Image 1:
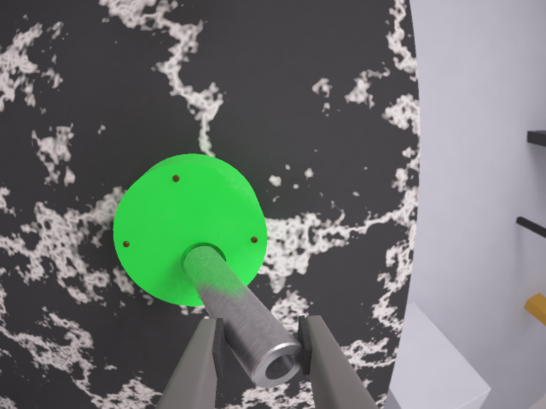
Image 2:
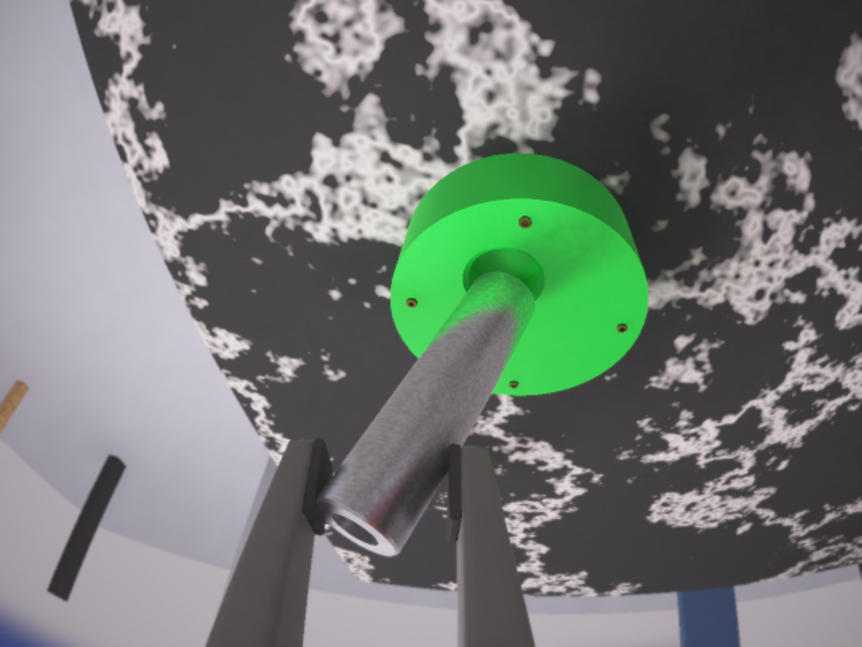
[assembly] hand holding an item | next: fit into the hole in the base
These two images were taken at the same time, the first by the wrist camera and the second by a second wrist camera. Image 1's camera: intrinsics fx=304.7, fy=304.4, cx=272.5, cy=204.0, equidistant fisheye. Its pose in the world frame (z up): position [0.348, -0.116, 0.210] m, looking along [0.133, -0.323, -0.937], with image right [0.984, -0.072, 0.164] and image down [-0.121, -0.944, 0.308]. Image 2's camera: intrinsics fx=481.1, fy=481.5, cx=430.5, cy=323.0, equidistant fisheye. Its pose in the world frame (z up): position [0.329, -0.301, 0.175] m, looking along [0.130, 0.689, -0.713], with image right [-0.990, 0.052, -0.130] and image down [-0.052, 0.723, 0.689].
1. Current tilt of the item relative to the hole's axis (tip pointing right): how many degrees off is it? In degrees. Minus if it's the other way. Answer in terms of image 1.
-20

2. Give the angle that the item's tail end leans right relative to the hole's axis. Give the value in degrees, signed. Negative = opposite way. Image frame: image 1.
20

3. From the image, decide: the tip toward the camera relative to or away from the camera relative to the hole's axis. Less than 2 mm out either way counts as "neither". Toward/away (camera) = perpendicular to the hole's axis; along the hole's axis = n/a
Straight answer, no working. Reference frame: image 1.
toward

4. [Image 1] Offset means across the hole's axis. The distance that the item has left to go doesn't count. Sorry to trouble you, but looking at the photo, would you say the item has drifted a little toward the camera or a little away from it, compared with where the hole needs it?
toward

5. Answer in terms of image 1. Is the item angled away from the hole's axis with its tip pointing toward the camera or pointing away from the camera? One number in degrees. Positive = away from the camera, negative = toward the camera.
4

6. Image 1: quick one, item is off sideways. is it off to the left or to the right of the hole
to the left

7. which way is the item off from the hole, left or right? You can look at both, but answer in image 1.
left
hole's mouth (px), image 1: (203, 263)
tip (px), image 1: (202, 263)
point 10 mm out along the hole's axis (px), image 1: (202, 271)
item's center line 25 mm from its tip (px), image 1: (217, 285)
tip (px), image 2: (503, 299)
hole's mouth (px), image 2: (503, 281)
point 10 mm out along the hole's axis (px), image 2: (503, 300)
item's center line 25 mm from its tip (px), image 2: (471, 350)
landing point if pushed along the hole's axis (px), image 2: (503, 287)
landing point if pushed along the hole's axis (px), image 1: (202, 258)

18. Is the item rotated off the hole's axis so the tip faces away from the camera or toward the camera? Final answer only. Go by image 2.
away

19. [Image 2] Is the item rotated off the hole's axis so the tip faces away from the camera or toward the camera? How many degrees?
2 degrees away
